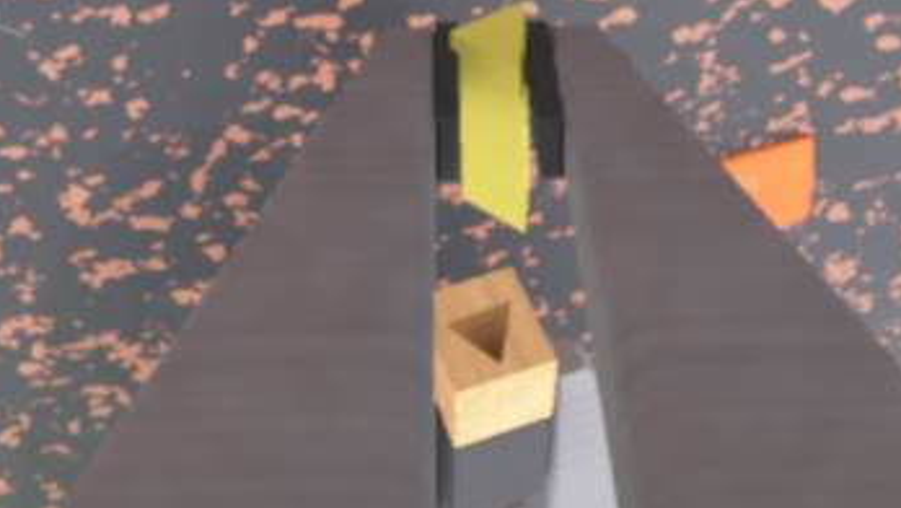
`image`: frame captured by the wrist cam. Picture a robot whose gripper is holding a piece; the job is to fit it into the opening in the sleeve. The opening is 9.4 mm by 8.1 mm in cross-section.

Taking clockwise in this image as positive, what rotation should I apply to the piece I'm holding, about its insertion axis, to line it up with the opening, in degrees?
+5°

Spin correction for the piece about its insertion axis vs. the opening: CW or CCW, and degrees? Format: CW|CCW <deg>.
CW 5

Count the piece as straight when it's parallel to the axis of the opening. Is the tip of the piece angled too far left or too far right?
Too far right

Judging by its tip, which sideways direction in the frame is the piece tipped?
Right

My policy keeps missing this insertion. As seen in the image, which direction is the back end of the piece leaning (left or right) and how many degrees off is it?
Left, 3 degrees

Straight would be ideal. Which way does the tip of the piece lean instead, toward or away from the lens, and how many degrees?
Away from the lens, 6°

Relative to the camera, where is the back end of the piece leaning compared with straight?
Toward the camera

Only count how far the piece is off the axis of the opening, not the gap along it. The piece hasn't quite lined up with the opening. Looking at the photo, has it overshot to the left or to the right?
It has overshot to the right.

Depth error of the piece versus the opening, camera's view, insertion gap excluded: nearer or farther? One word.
nearer
